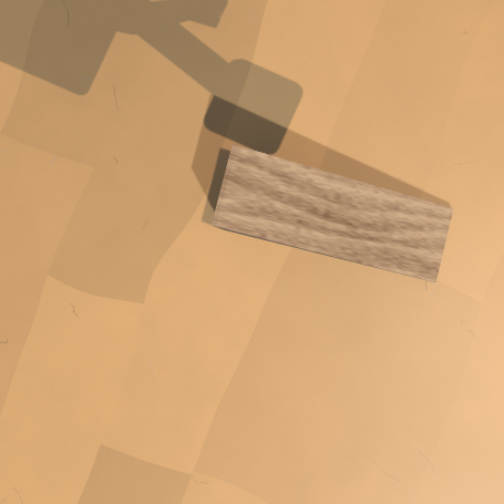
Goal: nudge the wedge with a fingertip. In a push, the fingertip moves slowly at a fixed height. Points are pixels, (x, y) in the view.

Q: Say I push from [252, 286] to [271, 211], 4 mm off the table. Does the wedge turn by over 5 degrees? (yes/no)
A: yes

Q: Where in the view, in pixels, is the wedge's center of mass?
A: [309, 210]

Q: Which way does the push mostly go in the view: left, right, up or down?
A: up
